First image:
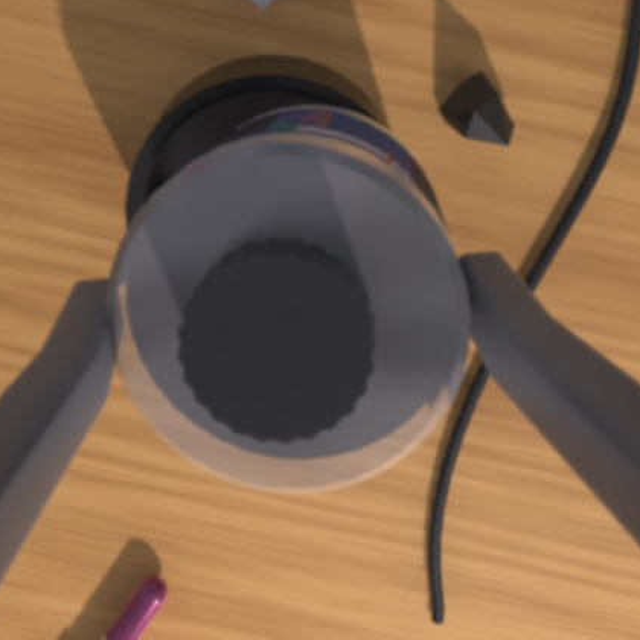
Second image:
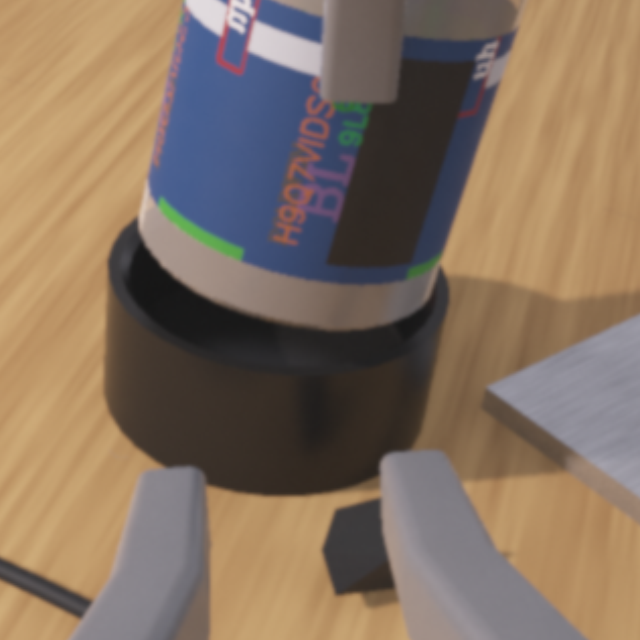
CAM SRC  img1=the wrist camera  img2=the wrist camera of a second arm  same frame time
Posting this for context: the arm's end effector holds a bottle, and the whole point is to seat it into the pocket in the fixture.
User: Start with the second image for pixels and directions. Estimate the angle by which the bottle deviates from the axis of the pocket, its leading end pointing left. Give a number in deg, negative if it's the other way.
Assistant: 6.9
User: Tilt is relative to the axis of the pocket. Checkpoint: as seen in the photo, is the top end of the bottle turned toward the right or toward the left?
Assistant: right
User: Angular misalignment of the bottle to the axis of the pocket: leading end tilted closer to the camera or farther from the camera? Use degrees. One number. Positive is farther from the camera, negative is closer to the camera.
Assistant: -5.5
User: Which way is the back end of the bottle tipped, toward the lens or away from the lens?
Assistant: Away from the lens
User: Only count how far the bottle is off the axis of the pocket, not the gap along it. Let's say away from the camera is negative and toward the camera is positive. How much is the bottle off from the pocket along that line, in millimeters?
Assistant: +11.5 mm
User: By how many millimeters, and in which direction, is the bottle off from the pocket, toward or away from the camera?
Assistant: 11.5 mm toward the camera
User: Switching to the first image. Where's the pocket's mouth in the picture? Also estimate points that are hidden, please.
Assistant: (268, 217)
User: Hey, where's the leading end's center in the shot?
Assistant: (311, 230)
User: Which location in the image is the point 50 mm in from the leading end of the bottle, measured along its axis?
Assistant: (295, 281)
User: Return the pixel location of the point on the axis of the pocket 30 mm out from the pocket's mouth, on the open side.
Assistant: (266, 257)
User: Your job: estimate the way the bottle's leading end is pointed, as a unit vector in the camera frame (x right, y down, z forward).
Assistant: [0.16, -0.17, 0.97]
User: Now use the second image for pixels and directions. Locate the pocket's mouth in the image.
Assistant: (278, 271)
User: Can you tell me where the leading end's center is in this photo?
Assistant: (284, 254)
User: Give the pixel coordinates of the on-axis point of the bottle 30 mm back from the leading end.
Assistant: (317, 131)
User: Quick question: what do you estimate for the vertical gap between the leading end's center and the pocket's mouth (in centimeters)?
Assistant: 1.20 cm
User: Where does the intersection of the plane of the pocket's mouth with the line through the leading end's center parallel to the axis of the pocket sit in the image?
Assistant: (278, 299)
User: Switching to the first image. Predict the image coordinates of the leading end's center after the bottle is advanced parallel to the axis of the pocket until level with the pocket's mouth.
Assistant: (310, 215)
